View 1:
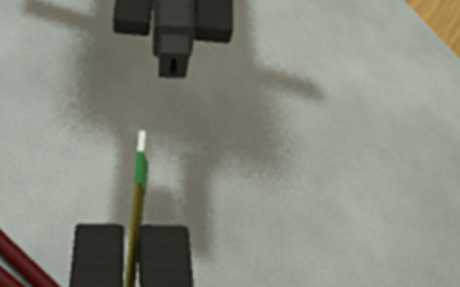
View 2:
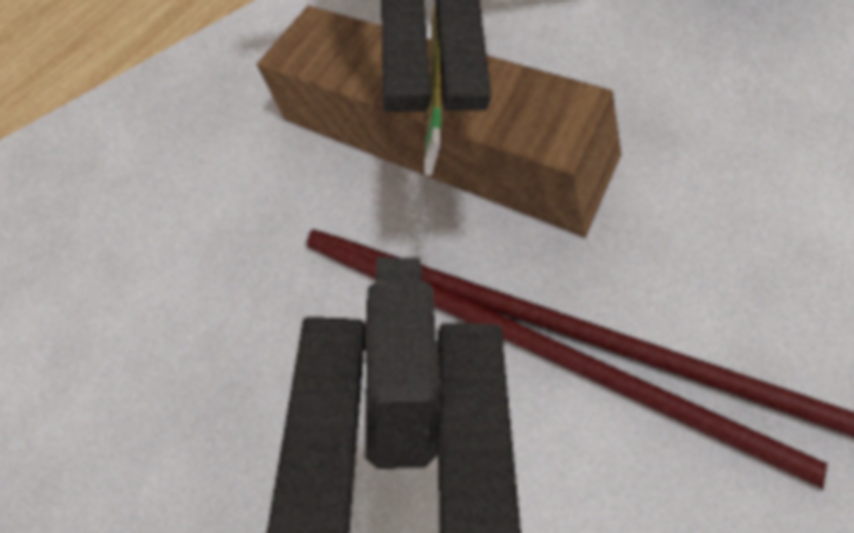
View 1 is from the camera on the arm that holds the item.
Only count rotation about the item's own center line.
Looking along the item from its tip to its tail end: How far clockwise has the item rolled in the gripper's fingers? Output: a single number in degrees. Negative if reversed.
10

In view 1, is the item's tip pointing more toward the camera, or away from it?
Away

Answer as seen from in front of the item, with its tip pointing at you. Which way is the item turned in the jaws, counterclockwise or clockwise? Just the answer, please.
Clockwise
